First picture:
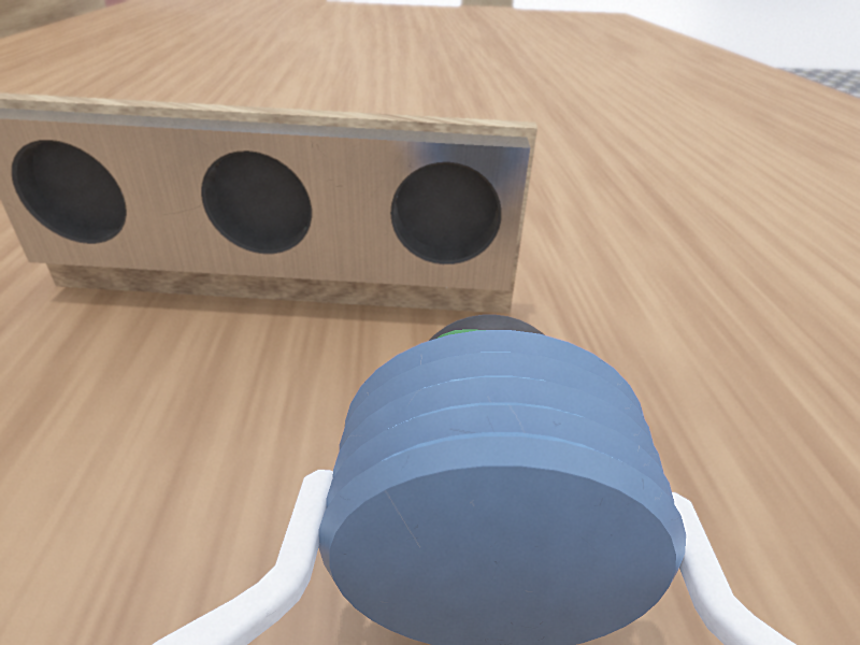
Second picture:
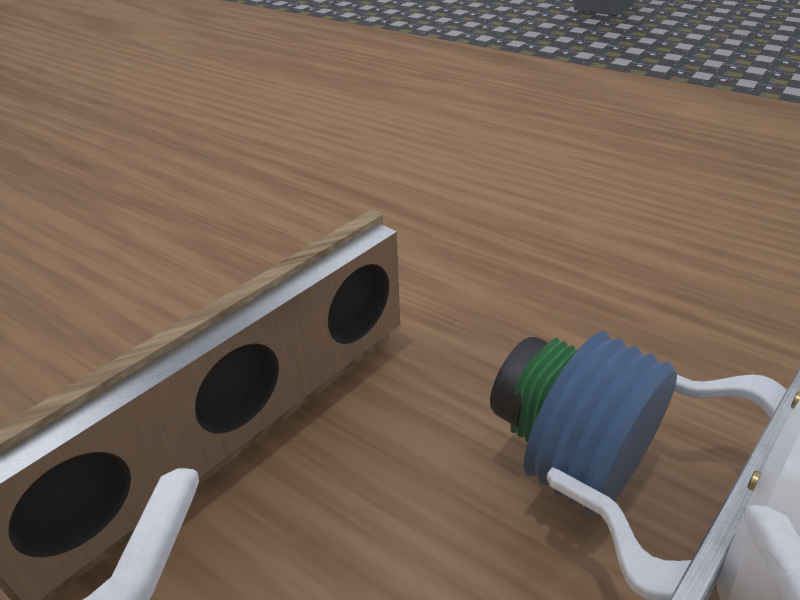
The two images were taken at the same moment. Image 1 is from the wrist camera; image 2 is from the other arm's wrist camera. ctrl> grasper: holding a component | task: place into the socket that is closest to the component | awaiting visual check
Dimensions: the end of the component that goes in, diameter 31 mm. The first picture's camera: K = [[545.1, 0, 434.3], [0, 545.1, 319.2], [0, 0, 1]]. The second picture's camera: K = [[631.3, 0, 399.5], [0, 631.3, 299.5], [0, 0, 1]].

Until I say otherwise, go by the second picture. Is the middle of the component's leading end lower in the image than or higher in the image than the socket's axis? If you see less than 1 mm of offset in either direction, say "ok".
higher
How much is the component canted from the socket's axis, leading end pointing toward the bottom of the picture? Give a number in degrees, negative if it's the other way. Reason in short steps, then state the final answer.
Leading end at (514, 374)
30 mm back along its center line: (591, 417)
If it were straight, that would be at (591, 417)
The difference has a component of 0.1 px toward the bottom of the picture
At about 3.06 px/mm, that's 0.1 / 3.06 = 0.0 mm
Its back end leans asin(0.0 / 30) = 0° that way
Answer: 0
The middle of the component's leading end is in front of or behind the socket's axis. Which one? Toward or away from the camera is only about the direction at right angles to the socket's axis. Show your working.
The second picture: leading end at (514, 374), socket at (359, 304)
The first picture: leading end at (487, 370), socket at (445, 216)
Let g be the gap along the axis, d the offset away from the second picture's camera, and s the offset downward in the second picture
s ≈ -5.2 mm
In the second picture it looks 59.4 mm out along the axis: 0.82 g + 0.57 d + 0.01 s = 59.4
In the first picture it looks 11.4 mm across the axis (right is positive): 0.66 d - 0.75 s = 11.4
Solving: g = 64.6 mm, d = 11.4 mm
Answer: behind
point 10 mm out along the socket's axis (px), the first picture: (444, 231)
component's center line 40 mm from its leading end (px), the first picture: (496, 538)
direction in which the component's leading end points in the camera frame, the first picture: [0.05, -0.59, 0.81]
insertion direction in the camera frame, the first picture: [0.05, -0.58, 0.81]
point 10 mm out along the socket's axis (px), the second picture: (378, 315)
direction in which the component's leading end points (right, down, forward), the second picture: [-0.75, -0.40, 0.53]
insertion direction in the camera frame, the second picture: [-0.75, -0.40, 0.53]
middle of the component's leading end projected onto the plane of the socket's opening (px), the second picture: (380, 300)
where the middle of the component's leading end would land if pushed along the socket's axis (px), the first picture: (481, 233)
